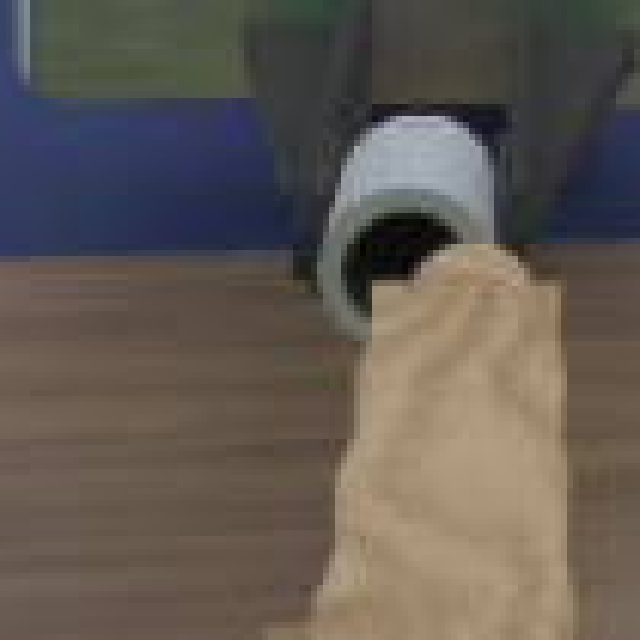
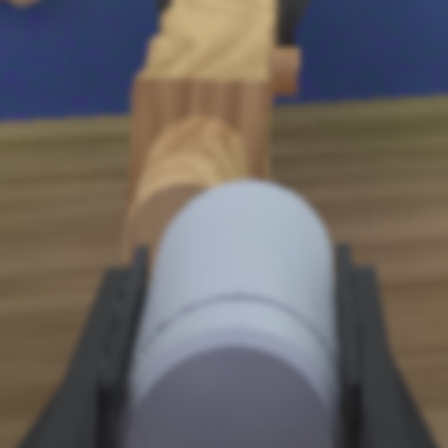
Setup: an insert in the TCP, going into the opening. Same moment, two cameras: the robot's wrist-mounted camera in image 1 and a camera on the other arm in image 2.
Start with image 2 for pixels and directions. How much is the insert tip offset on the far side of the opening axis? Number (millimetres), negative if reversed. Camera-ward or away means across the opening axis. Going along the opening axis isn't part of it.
1
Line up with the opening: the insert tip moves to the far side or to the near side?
near side
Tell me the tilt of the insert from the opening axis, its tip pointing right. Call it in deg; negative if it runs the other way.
-0.5
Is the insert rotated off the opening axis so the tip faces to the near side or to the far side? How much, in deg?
near side, 3.2°
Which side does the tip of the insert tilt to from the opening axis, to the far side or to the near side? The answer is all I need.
near side
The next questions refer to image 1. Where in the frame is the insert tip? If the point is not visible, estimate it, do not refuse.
(471, 298)
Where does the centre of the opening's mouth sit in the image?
(405, 270)
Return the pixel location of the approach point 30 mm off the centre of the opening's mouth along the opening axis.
(385, 394)
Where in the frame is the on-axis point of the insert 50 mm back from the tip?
(452, 585)
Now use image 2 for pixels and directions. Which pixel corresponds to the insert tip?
(181, 240)
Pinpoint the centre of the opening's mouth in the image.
(244, 271)
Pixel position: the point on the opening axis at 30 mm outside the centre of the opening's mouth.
(255, 148)
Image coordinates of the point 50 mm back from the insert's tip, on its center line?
(214, 93)
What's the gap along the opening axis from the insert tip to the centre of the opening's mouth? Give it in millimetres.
7 mm
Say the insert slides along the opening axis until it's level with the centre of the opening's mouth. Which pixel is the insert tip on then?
(175, 274)
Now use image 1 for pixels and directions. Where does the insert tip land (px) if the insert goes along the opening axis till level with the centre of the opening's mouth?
(473, 273)
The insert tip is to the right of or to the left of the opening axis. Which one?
right
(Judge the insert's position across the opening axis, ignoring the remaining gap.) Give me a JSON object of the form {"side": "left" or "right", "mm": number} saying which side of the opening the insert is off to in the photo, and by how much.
{"side": "right", "mm": 7}
